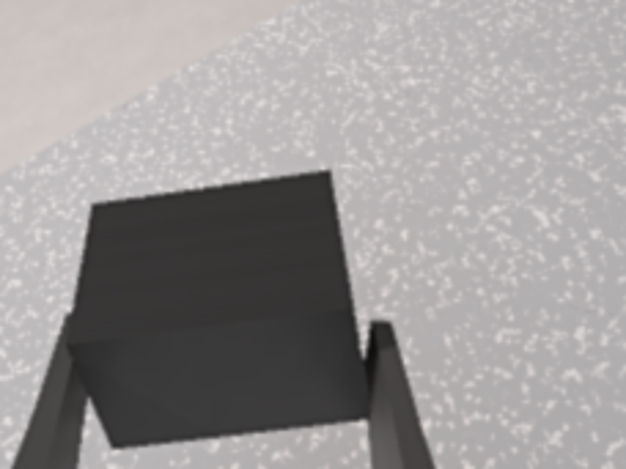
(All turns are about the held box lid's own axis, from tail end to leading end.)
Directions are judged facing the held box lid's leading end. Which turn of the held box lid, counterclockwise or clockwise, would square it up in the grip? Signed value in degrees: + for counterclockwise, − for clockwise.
11
